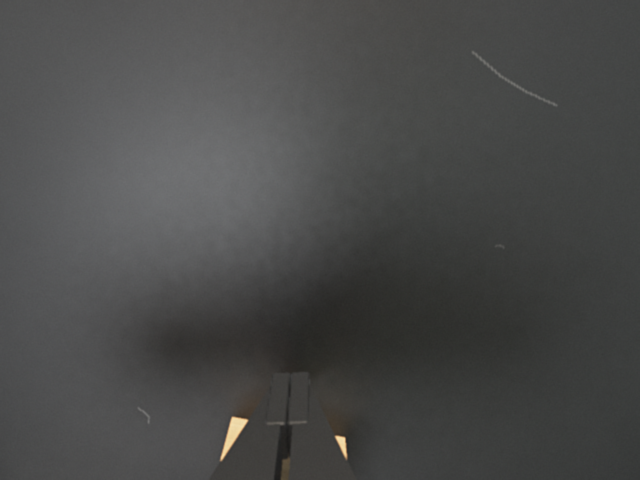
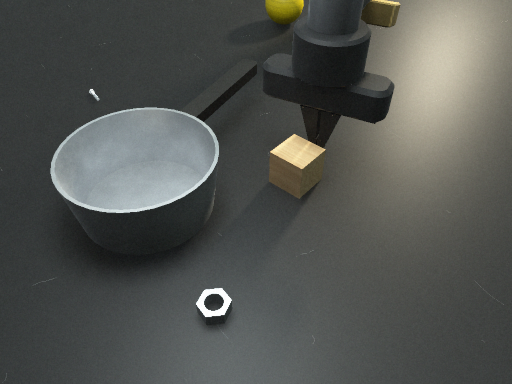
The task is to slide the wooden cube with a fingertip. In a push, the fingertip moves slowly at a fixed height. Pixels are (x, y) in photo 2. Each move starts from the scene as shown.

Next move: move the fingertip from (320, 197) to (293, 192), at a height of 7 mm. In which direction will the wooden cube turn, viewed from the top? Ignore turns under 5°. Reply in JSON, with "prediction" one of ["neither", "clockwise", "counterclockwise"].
{"prediction": "clockwise"}

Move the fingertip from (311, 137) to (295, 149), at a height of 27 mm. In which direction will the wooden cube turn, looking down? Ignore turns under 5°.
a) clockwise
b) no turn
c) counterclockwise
c

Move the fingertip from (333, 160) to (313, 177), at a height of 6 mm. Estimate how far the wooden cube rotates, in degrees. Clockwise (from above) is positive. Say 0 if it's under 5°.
12
